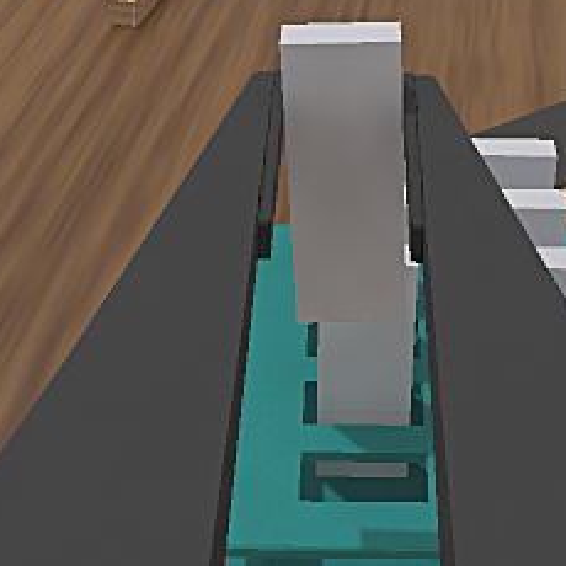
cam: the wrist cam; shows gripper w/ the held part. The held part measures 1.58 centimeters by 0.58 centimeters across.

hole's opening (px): (363, 476)
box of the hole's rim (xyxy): [298, 451, 429, 502]
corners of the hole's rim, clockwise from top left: (301, 451), (426, 453), (429, 502), (298, 501)
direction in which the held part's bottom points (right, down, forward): [0.02, 0.90, 0.44]
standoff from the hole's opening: 35.6 mm
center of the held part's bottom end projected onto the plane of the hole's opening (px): (346, 488)

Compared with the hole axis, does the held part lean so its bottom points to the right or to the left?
right

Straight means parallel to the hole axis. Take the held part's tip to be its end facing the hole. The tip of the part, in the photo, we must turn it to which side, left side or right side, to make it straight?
left

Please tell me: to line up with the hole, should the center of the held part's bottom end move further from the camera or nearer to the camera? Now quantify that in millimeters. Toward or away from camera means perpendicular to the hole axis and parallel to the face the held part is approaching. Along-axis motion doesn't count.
further, 2.6 mm

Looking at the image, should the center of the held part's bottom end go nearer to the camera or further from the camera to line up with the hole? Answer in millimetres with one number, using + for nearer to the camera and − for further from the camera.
-2.6
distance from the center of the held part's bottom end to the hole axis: 3.8 mm
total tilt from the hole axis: 3 degrees
